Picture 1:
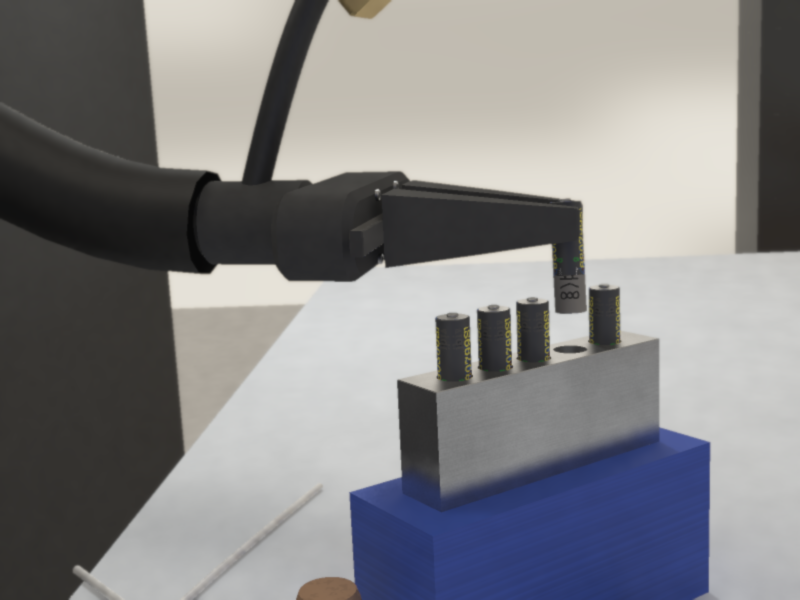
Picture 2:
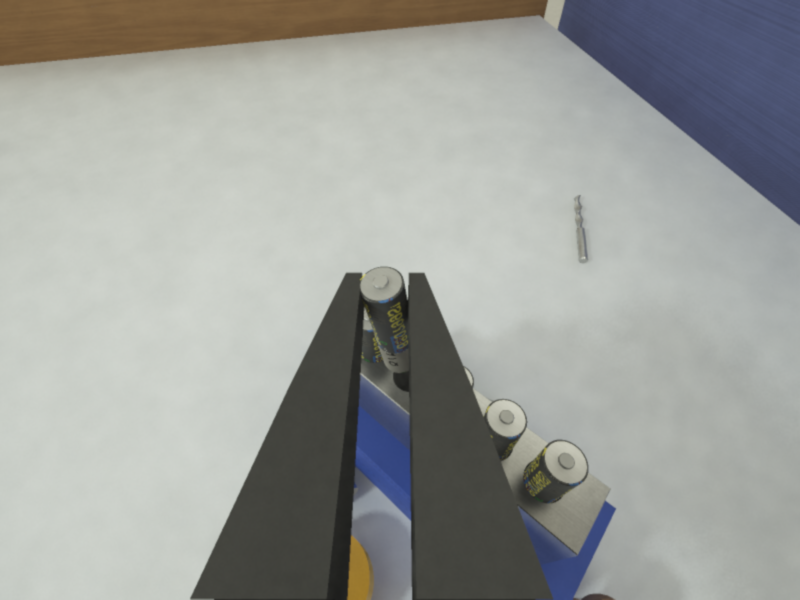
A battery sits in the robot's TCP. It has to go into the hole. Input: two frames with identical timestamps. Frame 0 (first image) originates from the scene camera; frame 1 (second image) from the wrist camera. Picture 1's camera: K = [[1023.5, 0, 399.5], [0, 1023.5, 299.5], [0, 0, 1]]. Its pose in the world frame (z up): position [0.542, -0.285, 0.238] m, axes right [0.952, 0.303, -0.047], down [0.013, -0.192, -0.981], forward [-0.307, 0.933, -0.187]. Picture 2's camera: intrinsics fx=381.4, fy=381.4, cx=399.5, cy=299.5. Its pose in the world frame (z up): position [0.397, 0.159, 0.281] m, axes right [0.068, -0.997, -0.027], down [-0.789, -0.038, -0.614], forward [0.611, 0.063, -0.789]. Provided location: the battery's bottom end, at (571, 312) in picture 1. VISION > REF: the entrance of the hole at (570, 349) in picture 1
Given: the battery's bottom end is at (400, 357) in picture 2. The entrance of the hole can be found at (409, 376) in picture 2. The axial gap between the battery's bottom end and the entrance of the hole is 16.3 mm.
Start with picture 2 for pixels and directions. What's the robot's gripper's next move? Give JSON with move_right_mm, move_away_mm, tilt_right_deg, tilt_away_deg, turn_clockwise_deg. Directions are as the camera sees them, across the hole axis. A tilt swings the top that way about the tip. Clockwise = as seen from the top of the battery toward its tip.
{"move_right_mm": 3.6, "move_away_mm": -0.4, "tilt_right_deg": 6, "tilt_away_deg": 2, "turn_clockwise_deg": 0}
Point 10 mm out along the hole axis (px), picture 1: (569, 327)
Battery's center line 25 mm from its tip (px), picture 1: (568, 257)
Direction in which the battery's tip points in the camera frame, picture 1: [0.06, 0.99, 0.08]
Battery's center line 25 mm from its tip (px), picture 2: (392, 325)
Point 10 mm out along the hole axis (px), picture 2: (409, 365)
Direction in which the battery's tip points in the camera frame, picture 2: [0.12, 0.58, 0.81]
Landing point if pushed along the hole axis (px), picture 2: (401, 375)
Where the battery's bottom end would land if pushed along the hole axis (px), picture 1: (571, 347)
